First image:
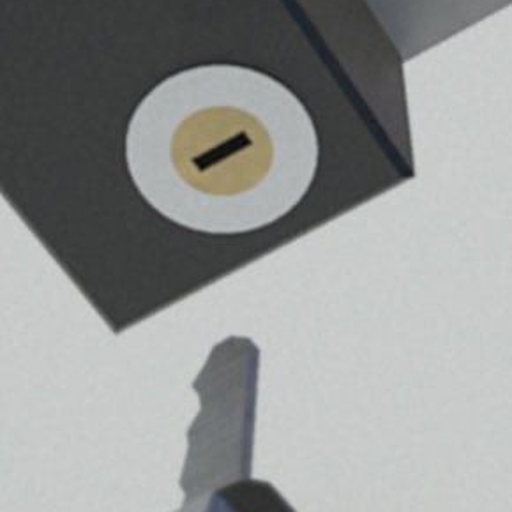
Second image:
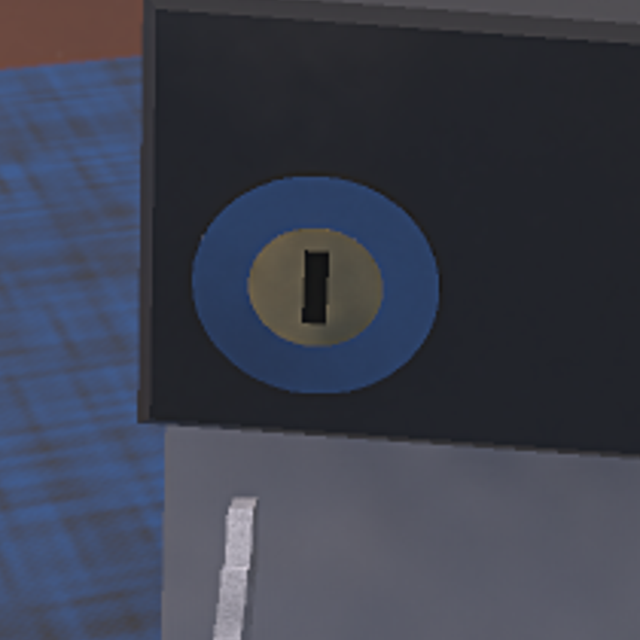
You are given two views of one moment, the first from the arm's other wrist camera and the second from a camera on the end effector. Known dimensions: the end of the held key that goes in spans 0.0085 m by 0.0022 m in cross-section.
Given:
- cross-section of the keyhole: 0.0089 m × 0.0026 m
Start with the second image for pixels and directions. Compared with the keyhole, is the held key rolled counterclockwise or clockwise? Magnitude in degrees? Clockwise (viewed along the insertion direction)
counterclockwise, 4°
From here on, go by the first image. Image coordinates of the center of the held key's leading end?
(227, 346)
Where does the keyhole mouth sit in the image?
(221, 151)
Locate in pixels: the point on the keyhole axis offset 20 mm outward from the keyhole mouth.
(216, 225)
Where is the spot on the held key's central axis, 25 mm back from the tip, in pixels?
(215, 473)
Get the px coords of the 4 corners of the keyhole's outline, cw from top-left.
(190, 159), (243, 129), (253, 143), (200, 173)
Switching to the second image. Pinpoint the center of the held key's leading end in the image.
(245, 509)
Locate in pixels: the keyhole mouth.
(315, 287)
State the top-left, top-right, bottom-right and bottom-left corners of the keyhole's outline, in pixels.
(305, 250), (329, 252), (325, 324), (301, 323)
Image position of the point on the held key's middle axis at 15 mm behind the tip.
(236, 605)
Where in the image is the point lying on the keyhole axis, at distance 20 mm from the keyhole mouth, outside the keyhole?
(303, 382)
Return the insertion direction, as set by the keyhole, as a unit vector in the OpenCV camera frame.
[0.03, -0.49, 0.87]
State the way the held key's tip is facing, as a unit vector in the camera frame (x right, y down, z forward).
[0.00, -0.49, 0.87]
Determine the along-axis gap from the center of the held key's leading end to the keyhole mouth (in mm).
43.4 mm
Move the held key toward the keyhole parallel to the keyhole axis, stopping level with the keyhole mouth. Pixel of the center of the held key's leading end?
(281, 286)
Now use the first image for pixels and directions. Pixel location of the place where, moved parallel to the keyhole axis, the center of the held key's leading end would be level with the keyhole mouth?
(237, 170)
